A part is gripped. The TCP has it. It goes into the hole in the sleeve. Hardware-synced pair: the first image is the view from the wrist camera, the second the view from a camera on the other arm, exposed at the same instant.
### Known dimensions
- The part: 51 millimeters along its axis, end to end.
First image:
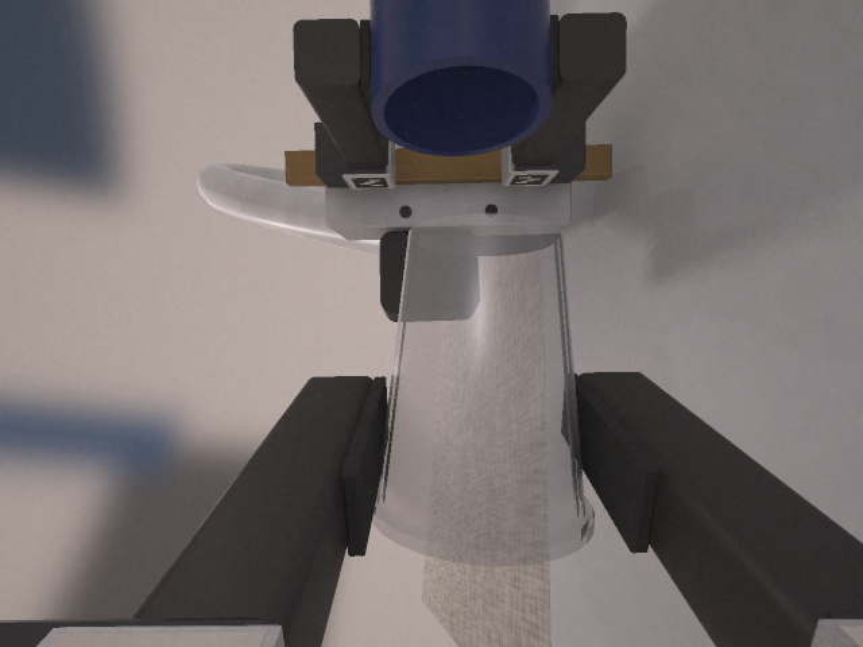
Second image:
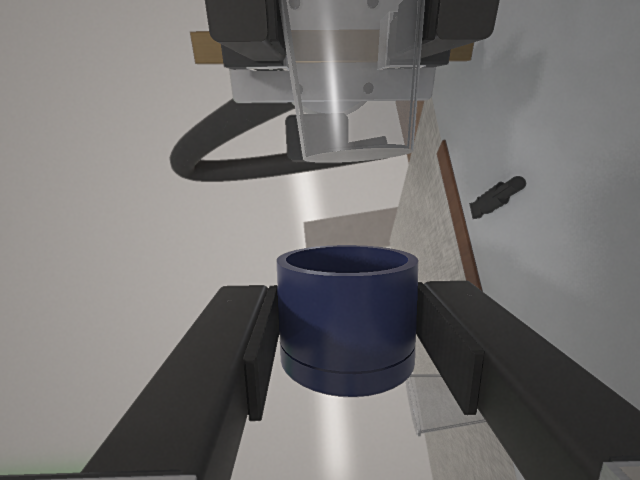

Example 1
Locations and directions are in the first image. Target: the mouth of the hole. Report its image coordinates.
[460, 117]
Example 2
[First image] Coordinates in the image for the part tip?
[483, 236]
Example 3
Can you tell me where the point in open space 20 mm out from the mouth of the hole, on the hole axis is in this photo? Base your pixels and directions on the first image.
[462, 211]
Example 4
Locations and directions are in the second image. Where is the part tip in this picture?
[356, 156]
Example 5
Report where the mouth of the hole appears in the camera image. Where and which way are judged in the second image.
[345, 257]
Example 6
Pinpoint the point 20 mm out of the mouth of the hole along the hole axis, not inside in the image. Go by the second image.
[345, 181]
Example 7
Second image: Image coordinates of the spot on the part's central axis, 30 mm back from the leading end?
[352, 35]
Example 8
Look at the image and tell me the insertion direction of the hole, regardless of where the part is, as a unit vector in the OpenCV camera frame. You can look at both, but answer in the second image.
[0.02, 0.99, 0.16]
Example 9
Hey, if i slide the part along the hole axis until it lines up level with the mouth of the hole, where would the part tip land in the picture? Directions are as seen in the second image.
[356, 252]
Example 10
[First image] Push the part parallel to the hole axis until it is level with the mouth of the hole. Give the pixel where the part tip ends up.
[480, 102]
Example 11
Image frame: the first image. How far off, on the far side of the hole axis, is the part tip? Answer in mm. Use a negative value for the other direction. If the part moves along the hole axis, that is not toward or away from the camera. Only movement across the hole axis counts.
-5
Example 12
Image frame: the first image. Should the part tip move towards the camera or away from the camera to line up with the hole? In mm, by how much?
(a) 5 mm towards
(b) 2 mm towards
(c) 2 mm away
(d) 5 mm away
d
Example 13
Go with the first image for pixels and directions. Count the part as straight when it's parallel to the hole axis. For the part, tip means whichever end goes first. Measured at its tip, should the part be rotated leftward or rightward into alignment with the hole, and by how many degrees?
Leftward, 2°
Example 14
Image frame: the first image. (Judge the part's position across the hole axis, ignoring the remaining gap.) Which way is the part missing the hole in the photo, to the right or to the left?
It's missing it to the right.
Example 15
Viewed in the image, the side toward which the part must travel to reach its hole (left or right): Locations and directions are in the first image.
Left
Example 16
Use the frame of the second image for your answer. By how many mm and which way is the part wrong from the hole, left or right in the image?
3 mm right
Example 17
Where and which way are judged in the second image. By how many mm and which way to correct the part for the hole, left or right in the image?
3 mm left
